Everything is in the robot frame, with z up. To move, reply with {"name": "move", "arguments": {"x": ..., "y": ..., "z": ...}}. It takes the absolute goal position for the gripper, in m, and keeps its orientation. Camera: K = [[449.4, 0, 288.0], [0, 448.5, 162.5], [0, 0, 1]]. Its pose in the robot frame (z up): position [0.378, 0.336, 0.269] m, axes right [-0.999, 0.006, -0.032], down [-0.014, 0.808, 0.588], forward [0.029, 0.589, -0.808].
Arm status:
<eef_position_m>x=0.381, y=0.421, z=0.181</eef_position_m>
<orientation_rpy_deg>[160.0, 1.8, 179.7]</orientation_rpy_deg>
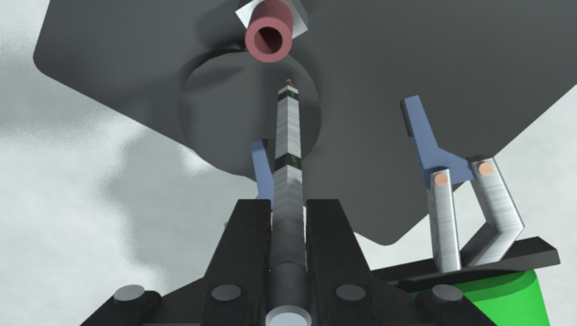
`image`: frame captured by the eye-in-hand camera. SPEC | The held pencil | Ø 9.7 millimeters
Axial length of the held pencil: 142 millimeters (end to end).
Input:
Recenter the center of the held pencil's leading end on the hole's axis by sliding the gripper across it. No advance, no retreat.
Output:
{"name": "move", "arguments": {"x": 0.390, "y": 0.403, "z": 0.181}}
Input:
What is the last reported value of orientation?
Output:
[160.0, 1.8, 179.7]
